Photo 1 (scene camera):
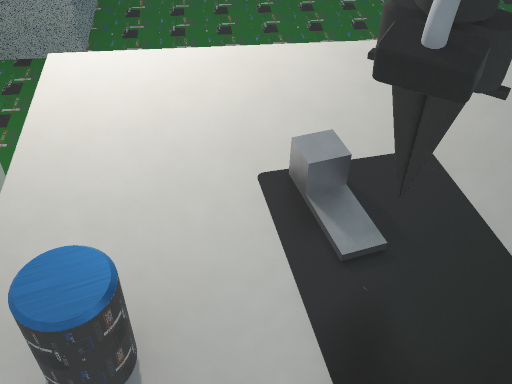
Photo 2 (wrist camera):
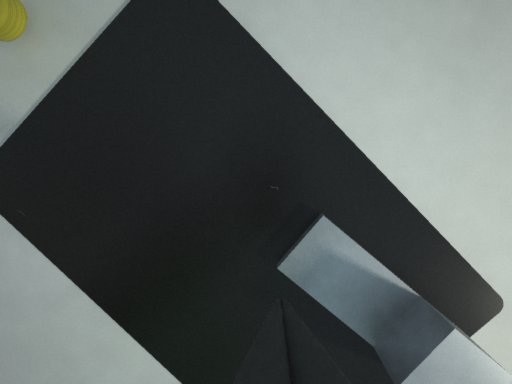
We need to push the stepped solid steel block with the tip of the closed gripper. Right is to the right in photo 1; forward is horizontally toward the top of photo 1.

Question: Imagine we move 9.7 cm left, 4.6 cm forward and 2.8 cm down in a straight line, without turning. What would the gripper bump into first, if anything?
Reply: Nothing
